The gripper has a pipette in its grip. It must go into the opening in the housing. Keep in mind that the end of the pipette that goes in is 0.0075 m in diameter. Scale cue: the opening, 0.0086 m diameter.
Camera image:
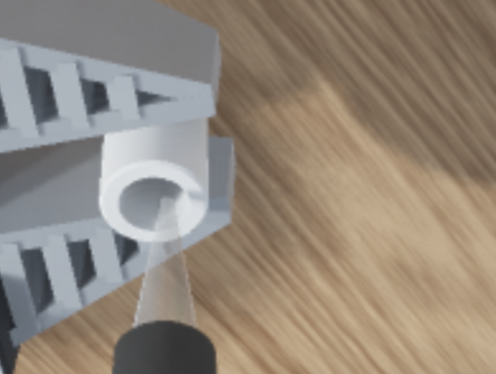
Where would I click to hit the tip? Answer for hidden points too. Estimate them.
x=167, y=201

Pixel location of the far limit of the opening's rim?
x=153, y=231

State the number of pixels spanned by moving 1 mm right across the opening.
8.4

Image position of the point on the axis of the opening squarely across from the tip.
x=153, y=214

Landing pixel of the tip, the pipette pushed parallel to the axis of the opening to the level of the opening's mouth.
x=167, y=191

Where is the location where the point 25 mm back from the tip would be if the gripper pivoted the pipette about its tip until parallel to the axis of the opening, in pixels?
x=165, y=364

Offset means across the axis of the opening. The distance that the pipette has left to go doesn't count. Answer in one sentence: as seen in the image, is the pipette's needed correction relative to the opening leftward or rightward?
Its needed correction is leftward.

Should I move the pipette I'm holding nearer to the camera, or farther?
I should move it farther.

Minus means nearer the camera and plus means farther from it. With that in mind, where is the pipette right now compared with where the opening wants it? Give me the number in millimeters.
-2.1 mm
